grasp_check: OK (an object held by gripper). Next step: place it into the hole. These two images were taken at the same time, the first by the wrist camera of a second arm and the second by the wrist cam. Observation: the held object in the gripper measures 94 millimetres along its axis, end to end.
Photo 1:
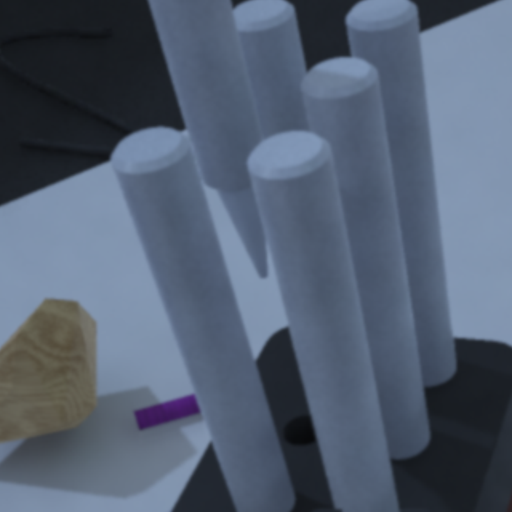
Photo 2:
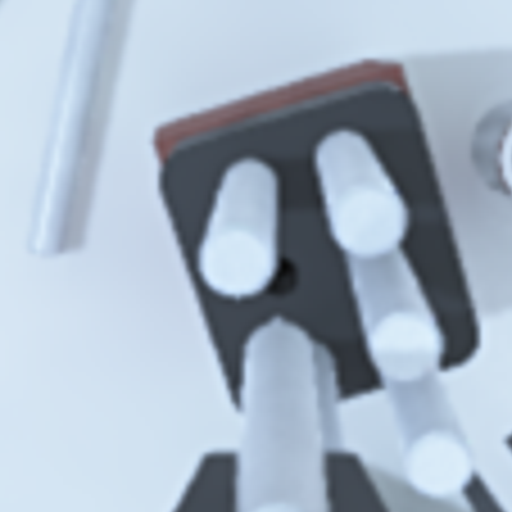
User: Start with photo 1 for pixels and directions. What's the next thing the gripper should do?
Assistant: It's lined up and straight, so slide it straight in.
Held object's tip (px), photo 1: (263,275)
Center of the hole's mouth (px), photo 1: (304,430)
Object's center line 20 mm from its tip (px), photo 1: (236,173)
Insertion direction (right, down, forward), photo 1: [0.14, 0.67, 0.73]
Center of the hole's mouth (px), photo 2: (279,276)
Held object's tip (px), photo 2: (279,321)
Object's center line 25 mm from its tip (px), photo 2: (279,362)
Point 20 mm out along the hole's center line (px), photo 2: (279,299)
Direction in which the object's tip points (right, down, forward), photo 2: [0.00, -0.35, 0.94]
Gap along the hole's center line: 37.5 mm
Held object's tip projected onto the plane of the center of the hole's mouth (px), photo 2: (279,275)
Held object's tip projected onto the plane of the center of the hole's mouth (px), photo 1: (304,429)
